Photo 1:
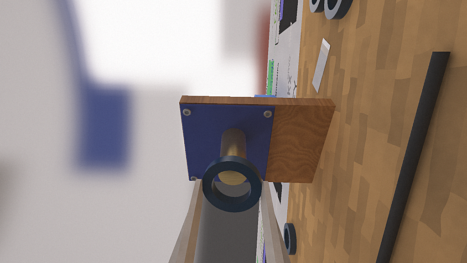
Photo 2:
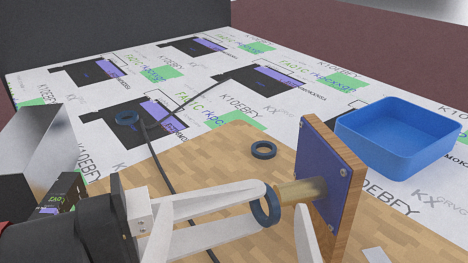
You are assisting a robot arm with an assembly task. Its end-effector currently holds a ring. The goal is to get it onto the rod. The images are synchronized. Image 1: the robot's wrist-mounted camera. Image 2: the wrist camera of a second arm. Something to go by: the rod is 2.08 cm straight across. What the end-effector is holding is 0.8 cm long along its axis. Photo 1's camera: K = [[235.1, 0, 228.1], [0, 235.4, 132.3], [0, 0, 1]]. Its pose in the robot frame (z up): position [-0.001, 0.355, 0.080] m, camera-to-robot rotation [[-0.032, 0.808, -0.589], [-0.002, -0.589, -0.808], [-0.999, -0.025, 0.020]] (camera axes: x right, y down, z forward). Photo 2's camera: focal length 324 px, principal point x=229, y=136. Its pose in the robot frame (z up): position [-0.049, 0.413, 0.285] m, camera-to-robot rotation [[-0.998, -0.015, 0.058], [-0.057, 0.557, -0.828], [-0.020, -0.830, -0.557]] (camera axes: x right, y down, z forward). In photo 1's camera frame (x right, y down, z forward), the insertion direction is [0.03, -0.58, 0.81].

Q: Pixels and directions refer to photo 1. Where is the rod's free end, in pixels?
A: x=232, y=175
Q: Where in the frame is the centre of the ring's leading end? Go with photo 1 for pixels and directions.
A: x=232, y=181
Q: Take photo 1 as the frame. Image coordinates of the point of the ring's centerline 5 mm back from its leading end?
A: x=231, y=185
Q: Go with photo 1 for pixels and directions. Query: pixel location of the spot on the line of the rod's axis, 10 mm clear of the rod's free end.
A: x=232, y=185
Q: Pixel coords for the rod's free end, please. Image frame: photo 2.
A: x=276, y=196
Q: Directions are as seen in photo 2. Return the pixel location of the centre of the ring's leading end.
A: x=267, y=203
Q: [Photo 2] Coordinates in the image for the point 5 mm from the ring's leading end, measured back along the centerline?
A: x=262, y=205
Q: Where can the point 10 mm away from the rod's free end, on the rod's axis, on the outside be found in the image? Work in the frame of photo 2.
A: x=266, y=198
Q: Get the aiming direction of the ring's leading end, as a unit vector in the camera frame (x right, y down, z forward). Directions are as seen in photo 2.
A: [0.87, -0.18, 0.45]
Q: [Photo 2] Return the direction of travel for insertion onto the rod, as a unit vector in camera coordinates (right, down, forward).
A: [0.96, -0.16, 0.21]
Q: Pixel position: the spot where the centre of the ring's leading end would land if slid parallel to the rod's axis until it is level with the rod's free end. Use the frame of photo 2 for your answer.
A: x=279, y=200
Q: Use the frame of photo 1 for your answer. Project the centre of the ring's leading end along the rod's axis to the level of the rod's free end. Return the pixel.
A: x=233, y=169
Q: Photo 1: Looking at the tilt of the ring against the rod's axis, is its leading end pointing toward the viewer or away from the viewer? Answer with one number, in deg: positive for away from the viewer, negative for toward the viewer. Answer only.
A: 13.6
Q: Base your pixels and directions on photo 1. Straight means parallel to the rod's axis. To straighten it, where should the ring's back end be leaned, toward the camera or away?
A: It should be leaned away from the camera.
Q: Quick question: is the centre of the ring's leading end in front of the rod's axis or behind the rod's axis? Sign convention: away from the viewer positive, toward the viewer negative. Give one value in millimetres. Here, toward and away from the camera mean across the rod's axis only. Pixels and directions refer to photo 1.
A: -5.6
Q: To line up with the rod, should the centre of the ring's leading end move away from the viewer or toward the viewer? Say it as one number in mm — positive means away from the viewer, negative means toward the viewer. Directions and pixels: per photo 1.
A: 5.6
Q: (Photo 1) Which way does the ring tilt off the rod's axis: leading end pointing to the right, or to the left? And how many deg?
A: right, 6.8 degrees
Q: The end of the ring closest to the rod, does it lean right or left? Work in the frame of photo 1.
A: It leans right.
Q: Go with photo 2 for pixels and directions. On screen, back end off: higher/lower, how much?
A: Lower, 5.2°
